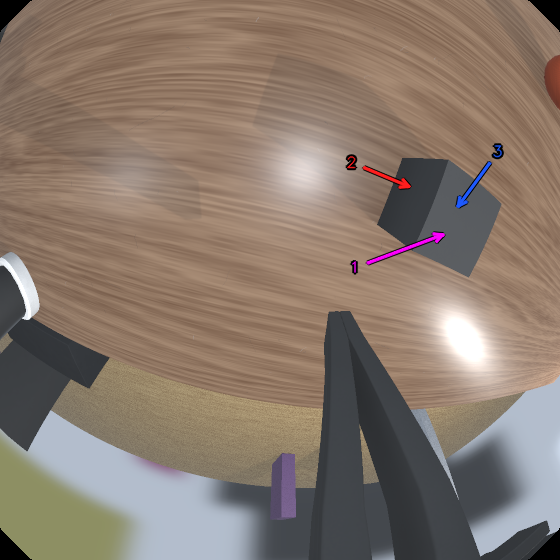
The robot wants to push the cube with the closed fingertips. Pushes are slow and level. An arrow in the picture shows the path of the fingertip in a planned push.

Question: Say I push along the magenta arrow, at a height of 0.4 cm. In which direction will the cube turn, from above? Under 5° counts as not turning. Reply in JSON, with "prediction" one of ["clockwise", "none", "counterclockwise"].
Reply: {"prediction": "counterclockwise"}
